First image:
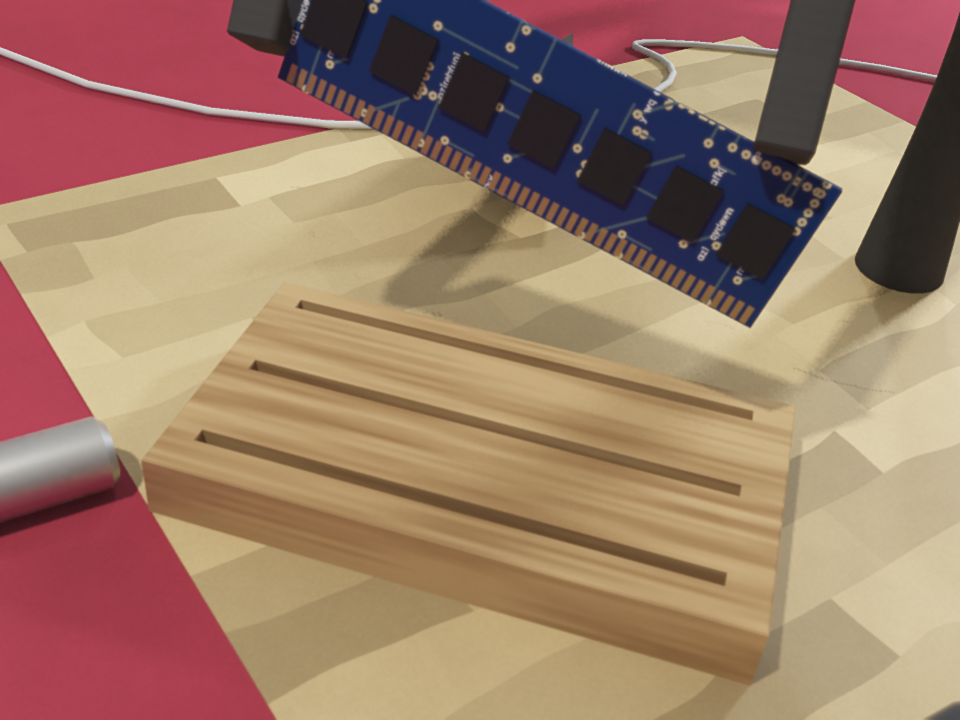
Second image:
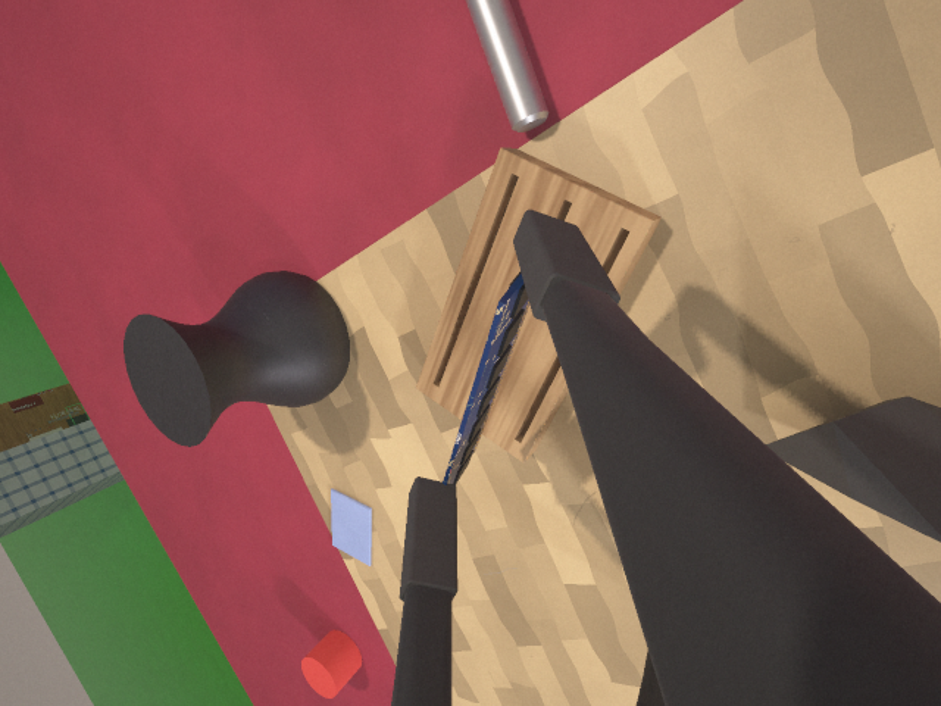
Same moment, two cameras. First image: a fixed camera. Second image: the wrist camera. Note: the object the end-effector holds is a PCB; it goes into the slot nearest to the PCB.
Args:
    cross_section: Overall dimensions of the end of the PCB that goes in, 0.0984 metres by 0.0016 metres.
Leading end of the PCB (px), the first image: (513, 201)
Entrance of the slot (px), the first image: (516, 357)
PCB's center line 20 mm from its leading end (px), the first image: (560, 106)
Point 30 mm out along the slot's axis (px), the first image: (531, 237)
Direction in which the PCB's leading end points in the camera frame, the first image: [-0.39, 0.76, 0.53]
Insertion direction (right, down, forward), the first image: [-0.08, 0.78, 0.62]
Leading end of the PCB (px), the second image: (504, 366)
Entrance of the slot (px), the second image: (565, 348)
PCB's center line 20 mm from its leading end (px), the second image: (477, 406)
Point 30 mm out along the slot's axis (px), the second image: (533, 373)
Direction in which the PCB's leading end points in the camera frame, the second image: [0.45, -0.59, 0.67]
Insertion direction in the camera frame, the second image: [0.50, -0.29, 0.81]
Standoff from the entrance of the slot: 41 mm
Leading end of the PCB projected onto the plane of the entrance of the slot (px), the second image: (552, 332)
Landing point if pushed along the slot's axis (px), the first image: (494, 374)
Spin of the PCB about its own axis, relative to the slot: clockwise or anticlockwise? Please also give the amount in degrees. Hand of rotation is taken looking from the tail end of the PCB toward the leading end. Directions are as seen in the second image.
Clockwise, 0.6°
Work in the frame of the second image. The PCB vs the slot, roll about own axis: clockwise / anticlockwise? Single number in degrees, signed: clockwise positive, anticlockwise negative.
0.6
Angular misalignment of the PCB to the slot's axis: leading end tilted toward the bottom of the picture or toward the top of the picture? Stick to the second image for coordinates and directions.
Up
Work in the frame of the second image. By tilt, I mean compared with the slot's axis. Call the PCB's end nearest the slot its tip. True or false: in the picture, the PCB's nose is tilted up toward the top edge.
True
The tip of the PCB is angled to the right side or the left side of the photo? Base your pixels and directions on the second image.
It is angled to the left side.
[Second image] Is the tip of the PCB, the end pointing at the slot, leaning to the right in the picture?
No
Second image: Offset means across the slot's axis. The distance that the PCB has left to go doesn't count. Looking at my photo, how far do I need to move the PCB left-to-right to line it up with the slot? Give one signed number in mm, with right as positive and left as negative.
+6 mm
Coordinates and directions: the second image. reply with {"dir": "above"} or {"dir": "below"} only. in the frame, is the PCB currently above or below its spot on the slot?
{"dir": "above"}
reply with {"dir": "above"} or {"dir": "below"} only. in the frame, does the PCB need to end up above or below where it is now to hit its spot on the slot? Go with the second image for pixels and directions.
{"dir": "below"}
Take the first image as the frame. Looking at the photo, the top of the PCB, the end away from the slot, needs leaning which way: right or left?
left
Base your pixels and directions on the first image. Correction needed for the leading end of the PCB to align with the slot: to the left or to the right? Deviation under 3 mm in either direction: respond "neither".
Right
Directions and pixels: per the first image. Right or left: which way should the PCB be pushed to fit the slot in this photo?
It should be pushed to the right.
